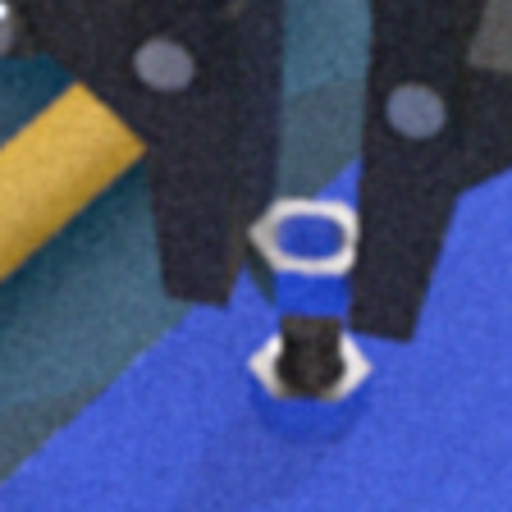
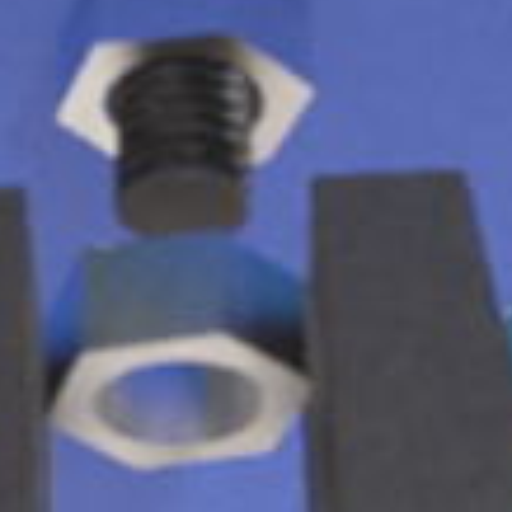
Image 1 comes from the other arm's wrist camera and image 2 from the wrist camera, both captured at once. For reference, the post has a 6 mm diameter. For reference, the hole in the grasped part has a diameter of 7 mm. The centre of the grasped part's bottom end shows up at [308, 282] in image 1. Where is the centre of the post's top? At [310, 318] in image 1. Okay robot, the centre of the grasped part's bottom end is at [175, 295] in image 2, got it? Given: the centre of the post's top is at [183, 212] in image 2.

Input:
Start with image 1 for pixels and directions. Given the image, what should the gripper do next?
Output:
It's lined up and straight, so guide it straight on.
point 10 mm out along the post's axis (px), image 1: [312, 229]
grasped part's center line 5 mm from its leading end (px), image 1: [310, 237]
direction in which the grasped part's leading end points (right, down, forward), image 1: [-0.07, 0.67, 0.74]
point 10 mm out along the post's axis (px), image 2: [182, 422]
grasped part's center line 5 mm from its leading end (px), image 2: [179, 401]
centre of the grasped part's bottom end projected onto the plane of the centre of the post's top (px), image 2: [176, 211]
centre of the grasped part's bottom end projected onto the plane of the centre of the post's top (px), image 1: [307, 318]
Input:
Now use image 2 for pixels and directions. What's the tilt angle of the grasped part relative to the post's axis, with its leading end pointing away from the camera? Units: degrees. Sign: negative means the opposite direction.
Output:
0
